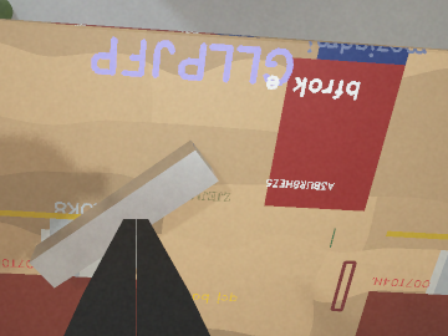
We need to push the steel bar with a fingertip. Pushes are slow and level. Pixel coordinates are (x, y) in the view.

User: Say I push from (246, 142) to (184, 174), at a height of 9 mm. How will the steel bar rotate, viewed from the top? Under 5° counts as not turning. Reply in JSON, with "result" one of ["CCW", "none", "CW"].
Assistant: {"result": "none"}
